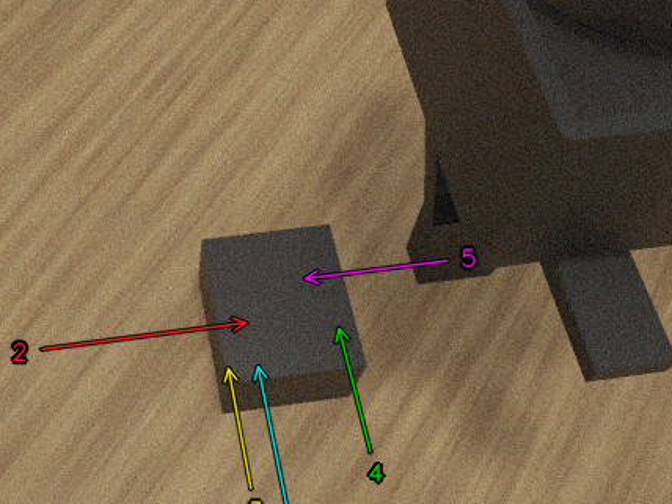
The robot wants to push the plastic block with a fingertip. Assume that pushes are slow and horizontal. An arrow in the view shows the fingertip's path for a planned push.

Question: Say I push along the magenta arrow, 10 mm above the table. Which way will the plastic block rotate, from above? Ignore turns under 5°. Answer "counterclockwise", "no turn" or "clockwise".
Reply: counterclockwise
